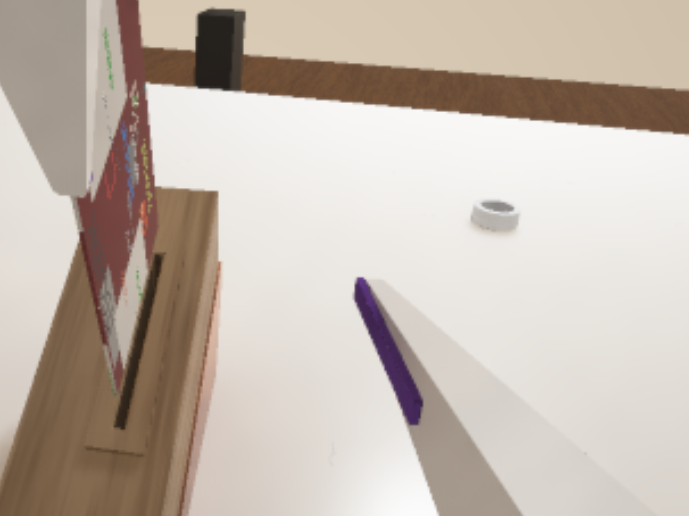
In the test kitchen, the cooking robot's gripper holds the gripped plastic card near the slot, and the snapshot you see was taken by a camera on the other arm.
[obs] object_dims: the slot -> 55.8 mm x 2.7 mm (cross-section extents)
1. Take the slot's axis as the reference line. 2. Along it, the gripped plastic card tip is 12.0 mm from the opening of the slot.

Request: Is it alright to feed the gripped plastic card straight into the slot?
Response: Yes. It's lined up and straight, so slide it straight in.

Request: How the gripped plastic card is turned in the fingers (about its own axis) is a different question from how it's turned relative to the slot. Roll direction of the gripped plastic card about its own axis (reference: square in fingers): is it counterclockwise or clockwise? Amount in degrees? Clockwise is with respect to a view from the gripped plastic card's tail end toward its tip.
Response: 1° clockwise

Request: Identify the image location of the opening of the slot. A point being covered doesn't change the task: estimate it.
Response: x=140, y=332

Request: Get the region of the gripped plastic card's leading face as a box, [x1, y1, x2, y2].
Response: [115, 229, 157, 391]

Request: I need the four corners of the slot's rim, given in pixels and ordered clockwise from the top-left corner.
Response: x=154, y=253, x=163, y=254, x=124, y=428, x=113, y=426

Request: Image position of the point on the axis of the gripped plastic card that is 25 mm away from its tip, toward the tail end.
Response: x=129, y=236

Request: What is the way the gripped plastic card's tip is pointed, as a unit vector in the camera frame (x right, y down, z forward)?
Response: [0.06, 0.64, 0.77]

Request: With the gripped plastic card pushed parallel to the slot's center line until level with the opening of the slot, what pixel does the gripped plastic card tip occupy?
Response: x=142, y=330

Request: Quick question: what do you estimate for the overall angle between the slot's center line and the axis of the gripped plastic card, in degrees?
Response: 0
